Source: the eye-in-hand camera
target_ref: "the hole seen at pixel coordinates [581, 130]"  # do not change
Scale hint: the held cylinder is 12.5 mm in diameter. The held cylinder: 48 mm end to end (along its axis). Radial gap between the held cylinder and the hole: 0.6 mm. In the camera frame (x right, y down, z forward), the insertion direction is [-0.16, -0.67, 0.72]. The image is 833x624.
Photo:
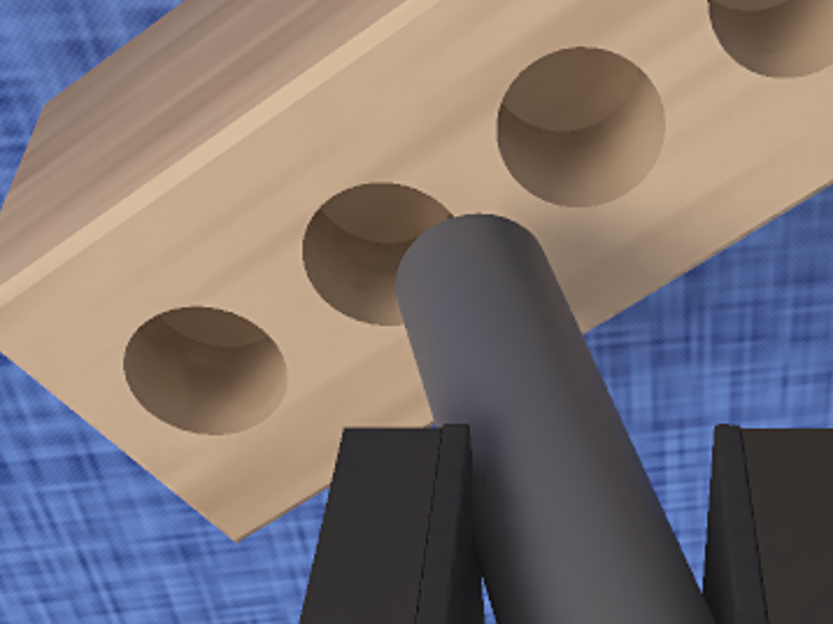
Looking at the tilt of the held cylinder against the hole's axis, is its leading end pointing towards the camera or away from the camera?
Towards
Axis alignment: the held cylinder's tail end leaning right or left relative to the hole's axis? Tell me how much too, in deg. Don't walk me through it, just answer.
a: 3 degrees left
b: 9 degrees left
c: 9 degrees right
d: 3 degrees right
c
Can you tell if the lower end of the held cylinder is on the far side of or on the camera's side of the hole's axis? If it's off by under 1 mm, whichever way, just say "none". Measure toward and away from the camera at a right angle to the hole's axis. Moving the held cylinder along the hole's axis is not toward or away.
Far side
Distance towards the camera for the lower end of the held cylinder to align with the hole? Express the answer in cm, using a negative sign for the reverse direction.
0.80
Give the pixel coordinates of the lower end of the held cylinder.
[473, 282]
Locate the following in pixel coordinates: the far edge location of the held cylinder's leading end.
[485, 344]
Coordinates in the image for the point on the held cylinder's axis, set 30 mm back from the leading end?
[568, 531]
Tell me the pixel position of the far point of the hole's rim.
[591, 206]
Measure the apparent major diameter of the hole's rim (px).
169 px
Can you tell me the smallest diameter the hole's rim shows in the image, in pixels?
159 px
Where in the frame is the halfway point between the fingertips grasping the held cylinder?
[592, 527]
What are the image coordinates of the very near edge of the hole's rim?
[571, 47]
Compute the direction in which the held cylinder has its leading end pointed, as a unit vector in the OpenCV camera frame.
[-0.31, -0.67, 0.67]
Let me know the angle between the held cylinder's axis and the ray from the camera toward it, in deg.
34 degrees
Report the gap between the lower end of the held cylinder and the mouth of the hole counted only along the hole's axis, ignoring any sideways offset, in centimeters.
0.73 cm
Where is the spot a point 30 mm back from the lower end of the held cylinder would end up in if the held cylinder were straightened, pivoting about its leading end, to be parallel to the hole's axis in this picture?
[497, 531]
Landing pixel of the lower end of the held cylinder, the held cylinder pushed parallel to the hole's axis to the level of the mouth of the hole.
[468, 237]
